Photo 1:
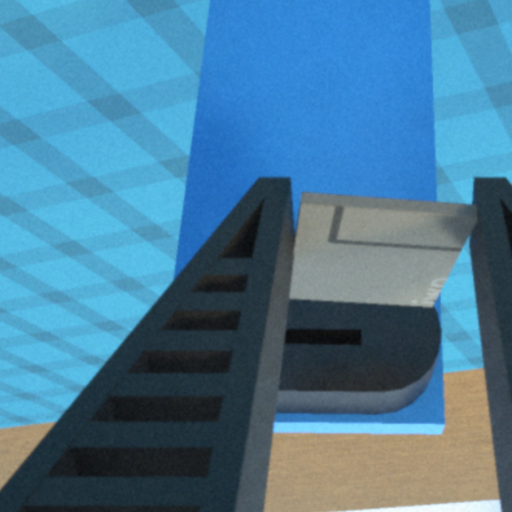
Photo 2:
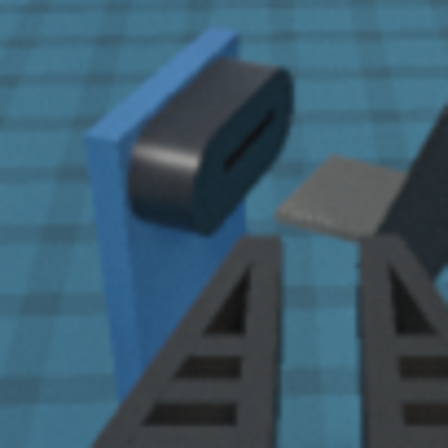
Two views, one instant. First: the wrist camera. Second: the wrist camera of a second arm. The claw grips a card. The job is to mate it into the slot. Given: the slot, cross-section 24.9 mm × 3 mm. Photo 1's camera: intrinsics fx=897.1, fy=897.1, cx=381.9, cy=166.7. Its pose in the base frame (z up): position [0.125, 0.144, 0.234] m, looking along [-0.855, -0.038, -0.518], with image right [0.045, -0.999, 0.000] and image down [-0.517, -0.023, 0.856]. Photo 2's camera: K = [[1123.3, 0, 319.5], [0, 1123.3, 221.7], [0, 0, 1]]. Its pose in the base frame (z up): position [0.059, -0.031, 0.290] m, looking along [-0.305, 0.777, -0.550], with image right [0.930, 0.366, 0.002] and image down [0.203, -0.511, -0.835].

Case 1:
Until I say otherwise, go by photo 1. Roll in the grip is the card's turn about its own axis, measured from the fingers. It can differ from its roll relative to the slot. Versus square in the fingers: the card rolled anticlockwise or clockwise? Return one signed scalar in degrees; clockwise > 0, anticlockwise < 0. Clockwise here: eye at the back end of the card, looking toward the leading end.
0
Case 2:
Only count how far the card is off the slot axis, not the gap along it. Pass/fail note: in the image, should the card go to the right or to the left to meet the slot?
To the left
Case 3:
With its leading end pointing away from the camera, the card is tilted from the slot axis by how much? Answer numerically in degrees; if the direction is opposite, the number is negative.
0
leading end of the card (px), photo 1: (360, 297)
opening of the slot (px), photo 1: (292, 336)
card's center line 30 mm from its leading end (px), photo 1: (388, 211)
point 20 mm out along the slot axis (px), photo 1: (287, 291)
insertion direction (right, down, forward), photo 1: [-0.04, 0.52, 0.85]
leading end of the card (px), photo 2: (304, 185)
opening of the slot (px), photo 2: (250, 139)
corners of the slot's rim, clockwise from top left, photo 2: (274, 107), (274, 119), (224, 174), (224, 161)
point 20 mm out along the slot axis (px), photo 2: (340, 157)
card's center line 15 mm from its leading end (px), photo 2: (373, 204)
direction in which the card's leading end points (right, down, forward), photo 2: [-0.89, -0.25, 0.39]
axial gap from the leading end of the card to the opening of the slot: 16.8 mm
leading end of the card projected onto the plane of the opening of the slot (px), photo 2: (226, 169)
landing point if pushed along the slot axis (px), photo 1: (358, 333)
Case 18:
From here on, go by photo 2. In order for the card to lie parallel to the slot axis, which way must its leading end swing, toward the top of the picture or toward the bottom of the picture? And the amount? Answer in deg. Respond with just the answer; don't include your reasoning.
down, 3°
